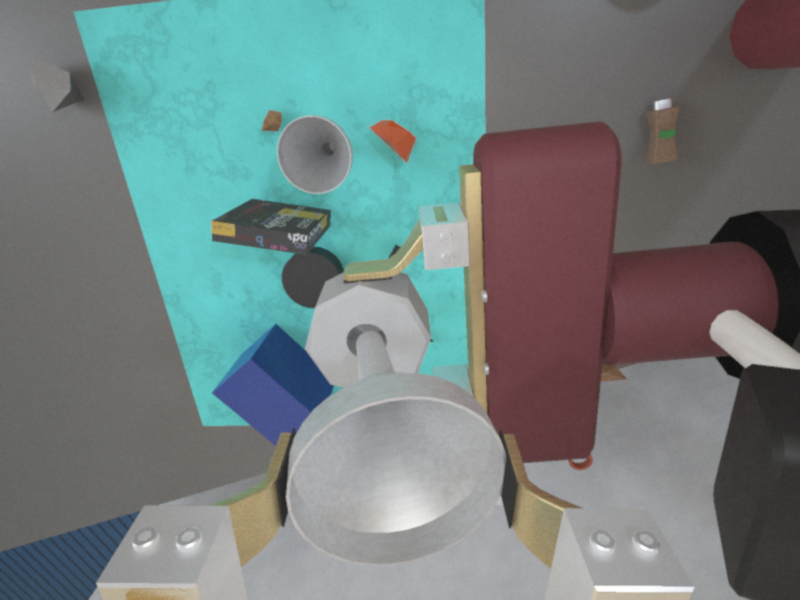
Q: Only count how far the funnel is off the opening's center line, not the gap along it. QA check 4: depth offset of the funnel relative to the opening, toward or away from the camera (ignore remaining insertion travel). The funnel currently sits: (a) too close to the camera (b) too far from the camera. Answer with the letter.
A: a
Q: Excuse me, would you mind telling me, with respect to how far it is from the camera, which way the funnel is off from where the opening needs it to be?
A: Too near the camera
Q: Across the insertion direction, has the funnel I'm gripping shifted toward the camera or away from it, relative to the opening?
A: It has shifted toward the camera.
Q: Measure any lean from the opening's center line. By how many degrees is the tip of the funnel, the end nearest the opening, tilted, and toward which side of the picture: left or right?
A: 9° to the left
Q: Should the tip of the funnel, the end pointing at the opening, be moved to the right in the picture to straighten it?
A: Yes
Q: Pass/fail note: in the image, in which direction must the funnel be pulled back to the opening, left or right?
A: Left
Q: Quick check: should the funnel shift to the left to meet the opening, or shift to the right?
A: It should shift to the left.
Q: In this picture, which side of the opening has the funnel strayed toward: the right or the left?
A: It has strayed toward the right.
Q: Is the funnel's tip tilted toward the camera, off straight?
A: No.
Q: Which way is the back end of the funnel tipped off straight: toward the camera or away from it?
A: The back end is tipped toward the camera.
